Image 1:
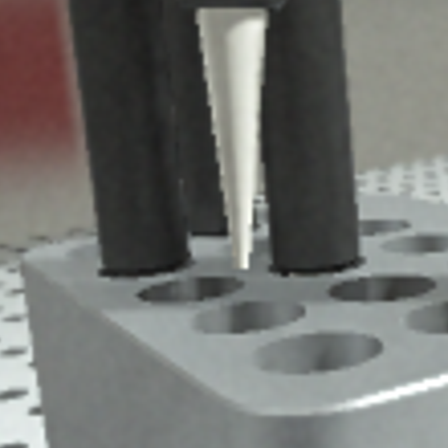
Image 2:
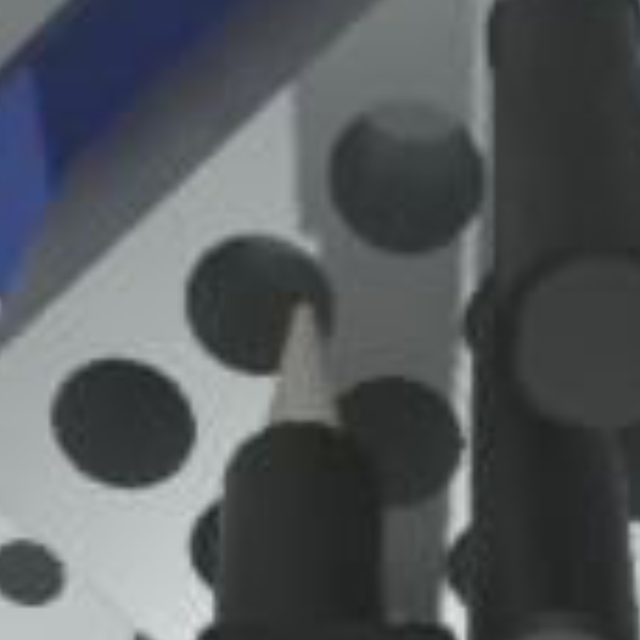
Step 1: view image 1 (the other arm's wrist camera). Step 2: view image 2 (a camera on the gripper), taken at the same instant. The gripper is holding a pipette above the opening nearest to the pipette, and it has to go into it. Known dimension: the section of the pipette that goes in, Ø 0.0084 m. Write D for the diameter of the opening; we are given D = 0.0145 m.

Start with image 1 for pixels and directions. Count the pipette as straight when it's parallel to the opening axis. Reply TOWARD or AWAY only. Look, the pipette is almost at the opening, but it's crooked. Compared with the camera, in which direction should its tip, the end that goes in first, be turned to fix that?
AWAY
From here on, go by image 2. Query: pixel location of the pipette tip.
[304, 311]
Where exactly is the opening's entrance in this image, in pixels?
[259, 307]
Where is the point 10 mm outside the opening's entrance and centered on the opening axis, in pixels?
[249, 350]
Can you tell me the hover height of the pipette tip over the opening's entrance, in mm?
5
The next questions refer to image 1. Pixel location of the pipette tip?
[241, 267]
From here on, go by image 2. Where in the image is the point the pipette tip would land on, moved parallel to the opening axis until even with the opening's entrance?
[308, 290]
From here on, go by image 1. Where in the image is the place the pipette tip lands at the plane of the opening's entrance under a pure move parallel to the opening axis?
[245, 306]
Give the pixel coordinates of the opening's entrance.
[246, 316]
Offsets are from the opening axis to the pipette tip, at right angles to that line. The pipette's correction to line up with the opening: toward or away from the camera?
Toward
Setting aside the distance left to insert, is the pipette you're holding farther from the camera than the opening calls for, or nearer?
Farther
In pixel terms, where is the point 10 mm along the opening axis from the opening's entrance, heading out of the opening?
[238, 236]
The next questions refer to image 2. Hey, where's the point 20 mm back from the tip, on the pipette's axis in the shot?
[303, 415]
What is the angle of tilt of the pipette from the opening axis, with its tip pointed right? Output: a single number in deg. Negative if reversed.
-4
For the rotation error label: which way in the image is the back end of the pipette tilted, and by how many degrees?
Right, 4°
